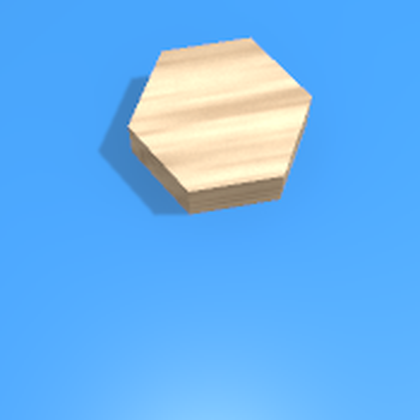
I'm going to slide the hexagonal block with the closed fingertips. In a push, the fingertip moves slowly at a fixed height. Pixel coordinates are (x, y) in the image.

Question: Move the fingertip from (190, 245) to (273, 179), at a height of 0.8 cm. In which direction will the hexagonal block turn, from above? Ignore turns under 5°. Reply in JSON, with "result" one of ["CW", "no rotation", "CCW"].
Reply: {"result": "CCW"}

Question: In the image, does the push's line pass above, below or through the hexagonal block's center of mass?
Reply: Below it

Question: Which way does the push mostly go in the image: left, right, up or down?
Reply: right
